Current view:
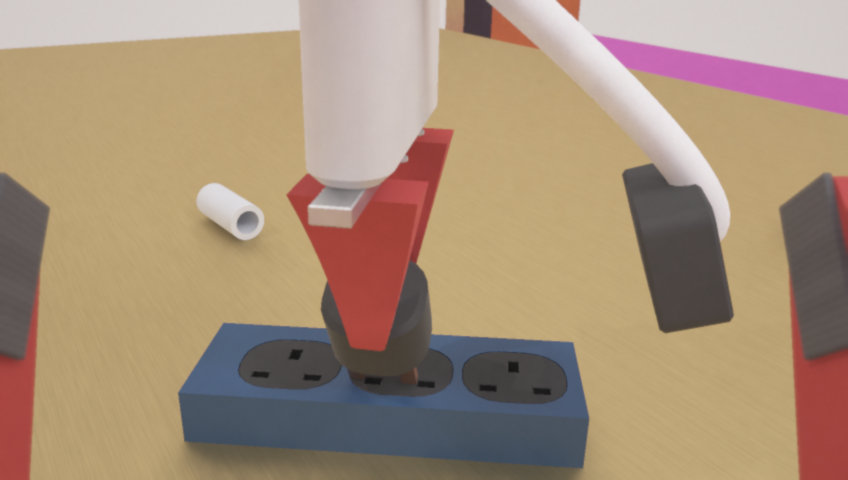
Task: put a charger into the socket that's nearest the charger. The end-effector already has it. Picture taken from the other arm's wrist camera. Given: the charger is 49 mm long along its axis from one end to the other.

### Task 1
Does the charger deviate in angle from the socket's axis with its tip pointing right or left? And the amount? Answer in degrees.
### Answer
Right, 6°
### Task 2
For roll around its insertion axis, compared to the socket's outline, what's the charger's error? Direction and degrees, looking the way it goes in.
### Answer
Clockwise 5°
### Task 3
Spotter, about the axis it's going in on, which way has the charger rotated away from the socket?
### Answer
Clockwise
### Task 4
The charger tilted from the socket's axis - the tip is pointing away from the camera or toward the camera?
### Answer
Away
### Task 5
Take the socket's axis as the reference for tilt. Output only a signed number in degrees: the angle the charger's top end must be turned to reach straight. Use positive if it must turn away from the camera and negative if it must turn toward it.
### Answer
28
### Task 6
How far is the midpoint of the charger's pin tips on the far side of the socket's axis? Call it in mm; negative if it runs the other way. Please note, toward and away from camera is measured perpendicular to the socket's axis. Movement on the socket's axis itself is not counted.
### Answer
+1
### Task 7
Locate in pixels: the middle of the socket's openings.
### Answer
[401, 369]
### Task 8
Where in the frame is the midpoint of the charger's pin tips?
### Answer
[387, 357]
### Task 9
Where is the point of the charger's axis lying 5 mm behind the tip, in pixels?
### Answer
[386, 351]
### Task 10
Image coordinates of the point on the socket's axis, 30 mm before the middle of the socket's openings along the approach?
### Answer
[402, 307]
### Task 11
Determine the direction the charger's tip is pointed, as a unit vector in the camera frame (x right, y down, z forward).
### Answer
[0.08, 0.63, 0.77]
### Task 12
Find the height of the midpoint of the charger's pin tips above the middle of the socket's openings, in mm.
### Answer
6 mm
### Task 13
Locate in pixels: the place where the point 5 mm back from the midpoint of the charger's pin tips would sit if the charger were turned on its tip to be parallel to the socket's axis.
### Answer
[387, 347]
